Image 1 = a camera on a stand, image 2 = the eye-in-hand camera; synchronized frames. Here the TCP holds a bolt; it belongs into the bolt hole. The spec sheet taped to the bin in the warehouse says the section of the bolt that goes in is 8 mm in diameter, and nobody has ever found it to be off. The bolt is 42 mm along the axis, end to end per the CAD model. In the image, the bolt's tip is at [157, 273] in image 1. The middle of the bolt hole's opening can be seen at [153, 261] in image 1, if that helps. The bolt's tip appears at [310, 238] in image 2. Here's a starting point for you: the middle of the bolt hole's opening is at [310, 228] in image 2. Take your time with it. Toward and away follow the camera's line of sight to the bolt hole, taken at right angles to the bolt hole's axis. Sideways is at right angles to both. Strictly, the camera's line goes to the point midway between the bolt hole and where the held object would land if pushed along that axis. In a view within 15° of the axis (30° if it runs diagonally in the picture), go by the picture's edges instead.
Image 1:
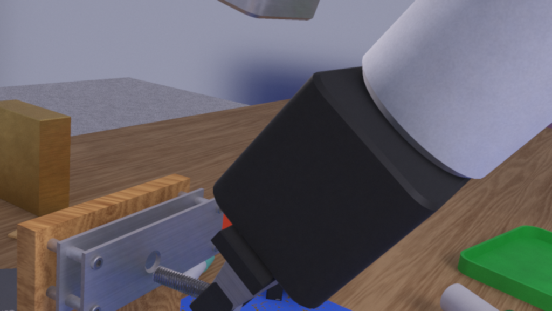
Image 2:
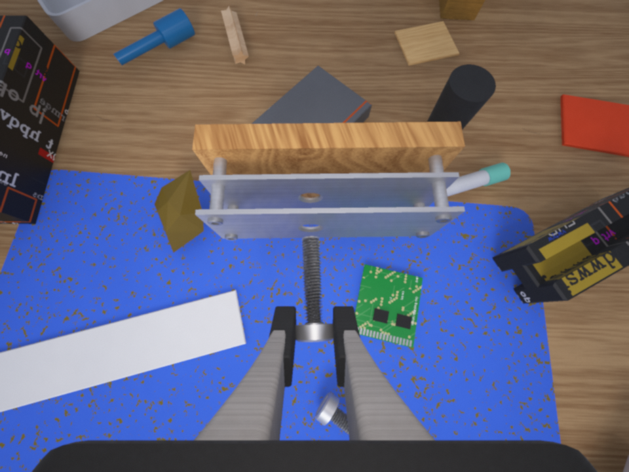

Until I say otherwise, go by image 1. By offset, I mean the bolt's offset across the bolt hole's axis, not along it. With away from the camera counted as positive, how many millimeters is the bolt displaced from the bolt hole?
3 mm
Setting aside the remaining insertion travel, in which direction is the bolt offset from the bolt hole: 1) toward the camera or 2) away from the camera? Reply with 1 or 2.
2
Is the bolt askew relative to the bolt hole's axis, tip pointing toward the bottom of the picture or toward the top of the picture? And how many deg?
Down, 1°
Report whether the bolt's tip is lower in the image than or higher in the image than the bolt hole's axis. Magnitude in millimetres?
Lower, 4 mm
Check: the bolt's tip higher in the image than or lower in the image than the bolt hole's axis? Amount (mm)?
Lower, 4 mm
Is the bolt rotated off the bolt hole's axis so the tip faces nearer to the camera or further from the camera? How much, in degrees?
Nearer, 2°
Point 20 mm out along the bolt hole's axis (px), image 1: [188, 275]
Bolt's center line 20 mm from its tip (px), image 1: [193, 287]
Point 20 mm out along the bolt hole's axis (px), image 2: [311, 275]
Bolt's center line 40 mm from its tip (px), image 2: [314, 335]
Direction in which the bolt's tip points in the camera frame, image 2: [-0.04, -0.96, 0.27]
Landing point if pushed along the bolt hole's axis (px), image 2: [310, 231]
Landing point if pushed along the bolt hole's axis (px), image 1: [152, 271]
